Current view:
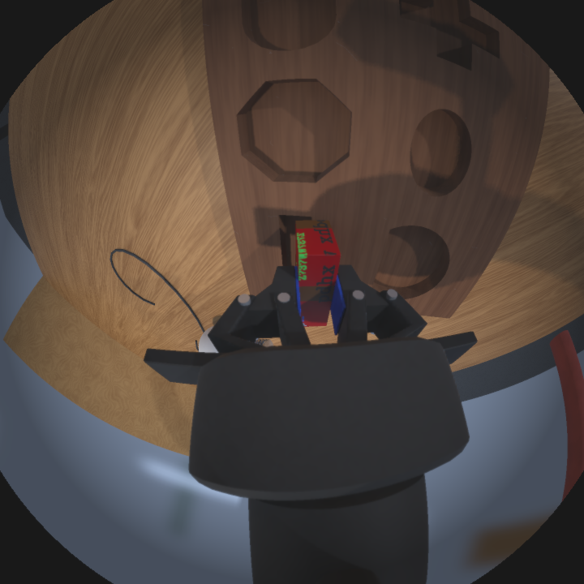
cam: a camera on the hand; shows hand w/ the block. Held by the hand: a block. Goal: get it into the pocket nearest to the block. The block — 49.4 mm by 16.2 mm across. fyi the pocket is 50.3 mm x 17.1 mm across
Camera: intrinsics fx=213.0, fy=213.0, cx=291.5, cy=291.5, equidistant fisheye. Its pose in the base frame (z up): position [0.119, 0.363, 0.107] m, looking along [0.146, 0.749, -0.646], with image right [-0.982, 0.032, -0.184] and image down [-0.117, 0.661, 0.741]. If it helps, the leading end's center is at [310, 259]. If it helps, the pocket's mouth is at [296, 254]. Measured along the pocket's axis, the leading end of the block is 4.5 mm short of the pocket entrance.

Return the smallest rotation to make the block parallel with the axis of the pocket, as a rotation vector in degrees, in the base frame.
[0, 13, 0]

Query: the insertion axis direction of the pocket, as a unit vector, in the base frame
[0.00, 0.00, -1.00]

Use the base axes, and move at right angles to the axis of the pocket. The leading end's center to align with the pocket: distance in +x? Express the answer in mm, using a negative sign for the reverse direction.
8.6

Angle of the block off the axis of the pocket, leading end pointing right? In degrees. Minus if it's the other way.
-12

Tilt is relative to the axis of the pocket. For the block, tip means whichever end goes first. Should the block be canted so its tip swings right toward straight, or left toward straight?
Right

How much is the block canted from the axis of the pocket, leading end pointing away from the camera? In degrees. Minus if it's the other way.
3

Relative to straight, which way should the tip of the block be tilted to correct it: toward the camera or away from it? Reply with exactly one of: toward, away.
toward

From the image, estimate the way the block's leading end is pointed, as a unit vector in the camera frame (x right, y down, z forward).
[-0.04, -0.74, 0.67]

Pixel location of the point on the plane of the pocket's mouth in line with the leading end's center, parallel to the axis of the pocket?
[311, 254]
